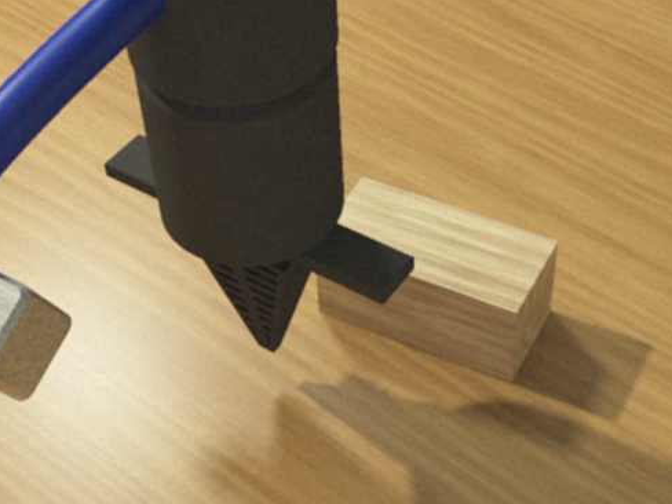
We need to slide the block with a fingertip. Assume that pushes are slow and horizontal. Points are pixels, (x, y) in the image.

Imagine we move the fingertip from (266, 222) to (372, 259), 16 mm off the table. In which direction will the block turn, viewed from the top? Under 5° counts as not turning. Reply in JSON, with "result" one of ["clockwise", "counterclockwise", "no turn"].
{"result": "no turn"}
